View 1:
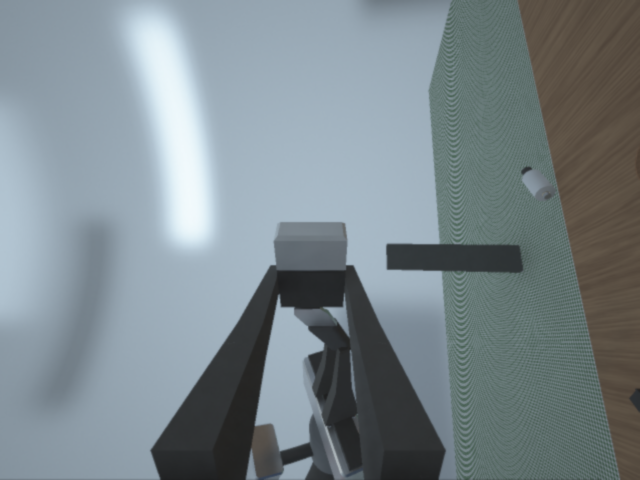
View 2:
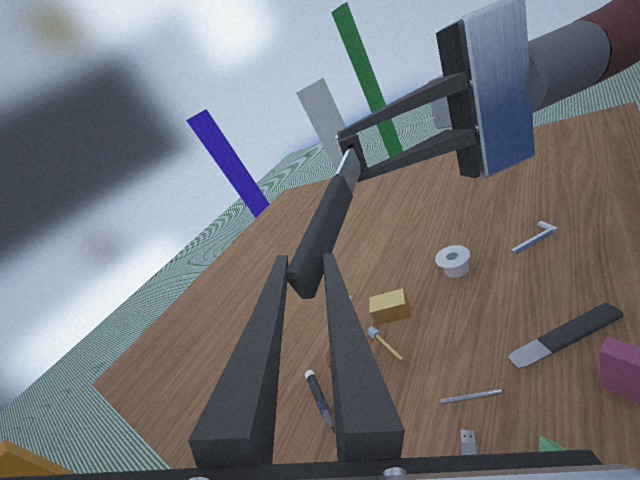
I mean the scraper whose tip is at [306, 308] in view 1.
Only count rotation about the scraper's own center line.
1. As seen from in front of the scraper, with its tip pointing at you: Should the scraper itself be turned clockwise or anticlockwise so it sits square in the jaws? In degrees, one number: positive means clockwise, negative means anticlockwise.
-28
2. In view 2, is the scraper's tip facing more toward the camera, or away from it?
away
